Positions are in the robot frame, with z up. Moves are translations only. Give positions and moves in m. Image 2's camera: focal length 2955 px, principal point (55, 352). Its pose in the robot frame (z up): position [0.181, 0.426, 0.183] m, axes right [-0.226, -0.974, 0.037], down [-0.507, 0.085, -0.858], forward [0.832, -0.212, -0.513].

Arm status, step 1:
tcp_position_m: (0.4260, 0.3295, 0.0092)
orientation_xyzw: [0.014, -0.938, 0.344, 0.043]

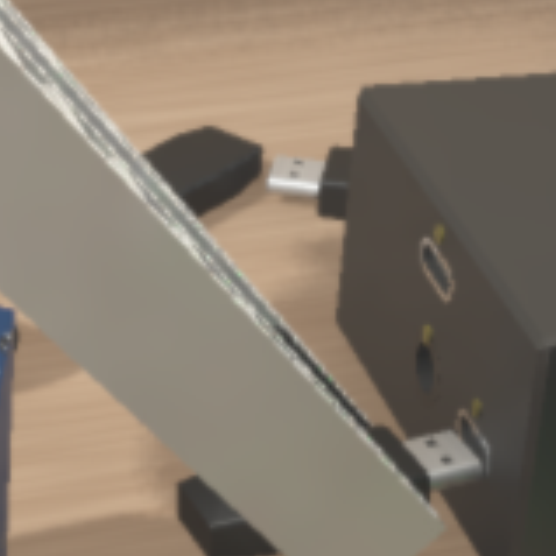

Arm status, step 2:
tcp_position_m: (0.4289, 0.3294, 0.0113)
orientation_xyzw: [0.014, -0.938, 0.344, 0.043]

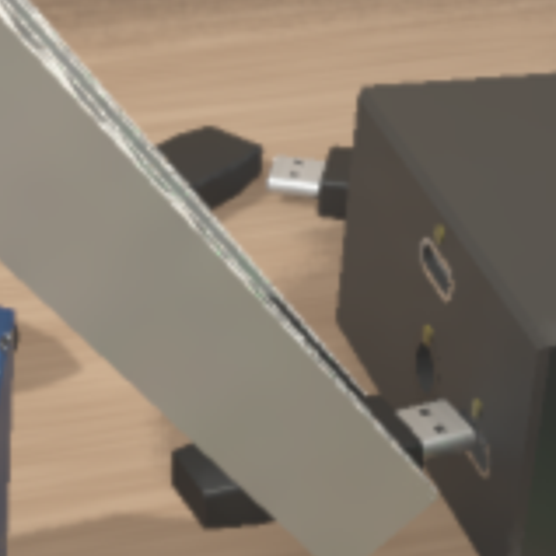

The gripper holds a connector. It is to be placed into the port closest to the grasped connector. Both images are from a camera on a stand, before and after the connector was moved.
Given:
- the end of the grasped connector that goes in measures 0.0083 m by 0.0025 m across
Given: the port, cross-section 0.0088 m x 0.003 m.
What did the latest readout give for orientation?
[0.014, -0.938, 0.344, 0.043]
